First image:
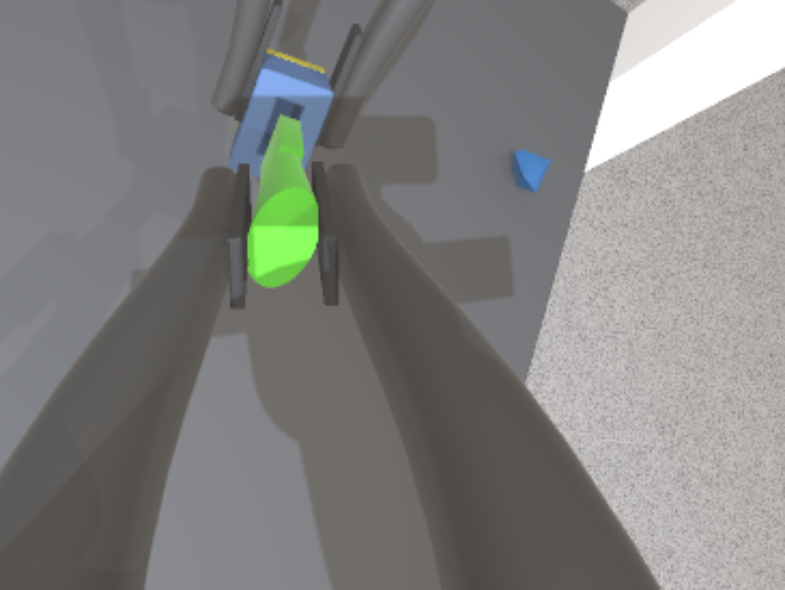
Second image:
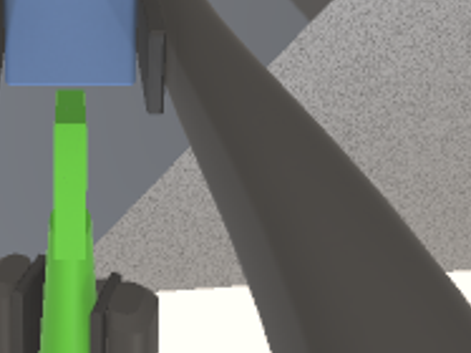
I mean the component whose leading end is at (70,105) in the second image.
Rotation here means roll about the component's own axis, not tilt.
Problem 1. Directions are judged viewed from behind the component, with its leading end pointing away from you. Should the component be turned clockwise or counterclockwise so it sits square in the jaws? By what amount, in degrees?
Counterclockwise, 21 degrees
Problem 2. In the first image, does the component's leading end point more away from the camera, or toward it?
Away
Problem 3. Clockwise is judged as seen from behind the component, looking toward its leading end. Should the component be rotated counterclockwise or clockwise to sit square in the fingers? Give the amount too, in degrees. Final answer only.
Counterclockwise, 21 degrees
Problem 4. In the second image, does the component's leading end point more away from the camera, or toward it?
Toward
